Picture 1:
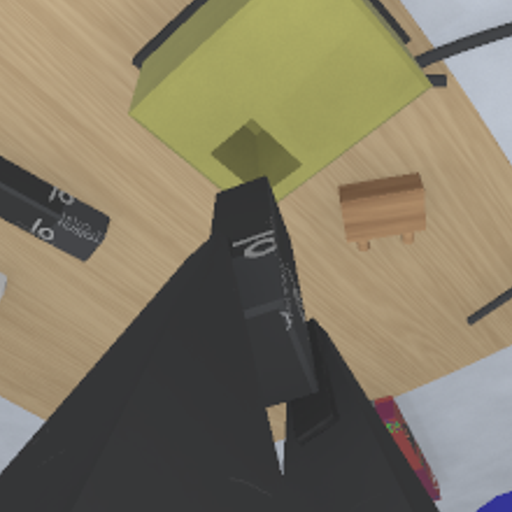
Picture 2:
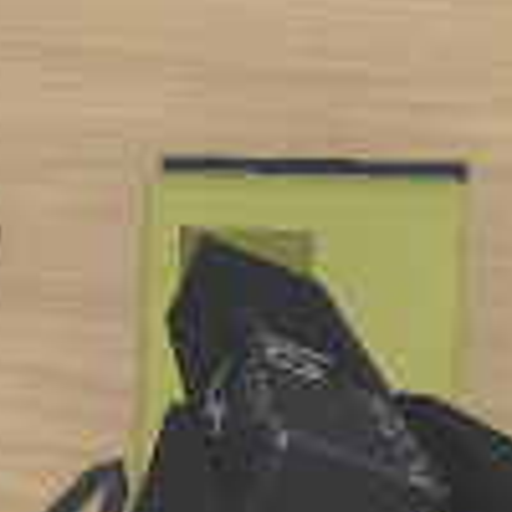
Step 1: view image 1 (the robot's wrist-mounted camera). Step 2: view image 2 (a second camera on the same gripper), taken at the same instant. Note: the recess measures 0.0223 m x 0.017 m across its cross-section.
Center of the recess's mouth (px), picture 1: (256, 159)
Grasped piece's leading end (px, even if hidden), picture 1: (254, 215)
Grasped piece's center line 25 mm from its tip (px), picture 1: (256, 256)
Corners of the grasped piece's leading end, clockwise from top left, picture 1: (221, 193), (264, 178), (286, 237), (244, 251)
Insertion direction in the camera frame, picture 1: [-0.03, -0.59, 0.81]
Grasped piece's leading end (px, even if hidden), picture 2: (242, 297)
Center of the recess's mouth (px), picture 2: (245, 279)
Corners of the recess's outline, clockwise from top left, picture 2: (180, 226), (315, 230), (311, 333), (177, 327)
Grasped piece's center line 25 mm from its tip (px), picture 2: (271, 363)
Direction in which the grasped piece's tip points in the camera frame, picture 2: [0.01, -0.18, 0.98]
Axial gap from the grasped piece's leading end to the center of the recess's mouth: 27.8 mm
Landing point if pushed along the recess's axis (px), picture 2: (259, 276)
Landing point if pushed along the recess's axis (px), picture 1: (250, 155)
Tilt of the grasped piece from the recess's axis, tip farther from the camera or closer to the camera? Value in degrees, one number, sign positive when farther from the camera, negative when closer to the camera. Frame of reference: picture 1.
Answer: +19
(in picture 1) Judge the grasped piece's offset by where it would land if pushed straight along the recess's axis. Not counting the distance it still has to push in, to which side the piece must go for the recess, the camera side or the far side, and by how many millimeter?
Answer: To the far side, 1.4 mm.
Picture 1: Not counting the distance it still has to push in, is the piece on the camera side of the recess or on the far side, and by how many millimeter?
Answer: On the camera side, 1.4 mm.
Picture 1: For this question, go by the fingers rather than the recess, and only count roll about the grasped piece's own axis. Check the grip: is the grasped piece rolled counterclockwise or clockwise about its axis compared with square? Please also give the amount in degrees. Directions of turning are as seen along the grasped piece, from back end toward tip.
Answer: 23 degrees clockwise
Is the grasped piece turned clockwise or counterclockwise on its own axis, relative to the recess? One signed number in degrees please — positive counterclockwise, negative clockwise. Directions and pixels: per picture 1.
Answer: -23
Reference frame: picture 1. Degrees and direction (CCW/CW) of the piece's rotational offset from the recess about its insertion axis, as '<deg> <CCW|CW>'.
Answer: 23 CW
